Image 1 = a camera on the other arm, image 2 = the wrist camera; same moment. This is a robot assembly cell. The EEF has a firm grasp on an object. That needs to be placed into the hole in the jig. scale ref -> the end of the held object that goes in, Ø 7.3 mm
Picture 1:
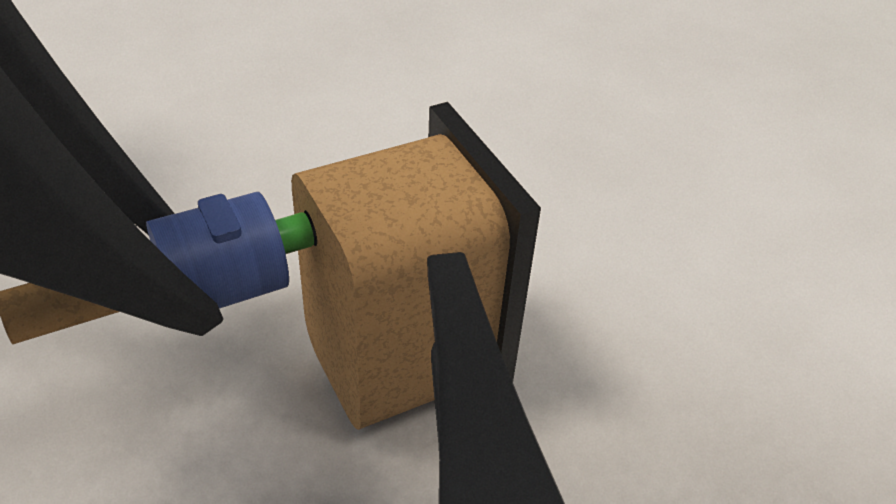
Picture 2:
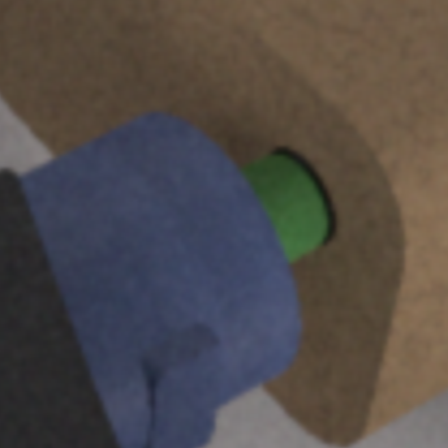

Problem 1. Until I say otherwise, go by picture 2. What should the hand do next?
It's lined up and straight, so push it straight in.
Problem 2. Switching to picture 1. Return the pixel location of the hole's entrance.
x=310, y=228
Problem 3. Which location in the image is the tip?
x=307, y=229
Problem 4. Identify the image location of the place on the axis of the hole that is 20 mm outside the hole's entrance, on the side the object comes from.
x=213, y=256
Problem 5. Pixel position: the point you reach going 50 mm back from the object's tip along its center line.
x=47, y=305
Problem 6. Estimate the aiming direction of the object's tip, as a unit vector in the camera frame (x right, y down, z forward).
[0.89, -0.29, 0.36]
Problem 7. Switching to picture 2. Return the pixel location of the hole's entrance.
x=300, y=196
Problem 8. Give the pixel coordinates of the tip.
x=294, y=199
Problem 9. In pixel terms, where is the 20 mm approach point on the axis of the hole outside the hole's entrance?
x=63, y=321
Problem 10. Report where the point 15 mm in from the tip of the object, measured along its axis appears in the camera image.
x=118, y=292
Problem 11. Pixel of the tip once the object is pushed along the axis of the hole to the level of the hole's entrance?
x=300, y=196
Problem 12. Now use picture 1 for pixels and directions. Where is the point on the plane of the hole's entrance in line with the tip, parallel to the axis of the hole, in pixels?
x=310, y=228
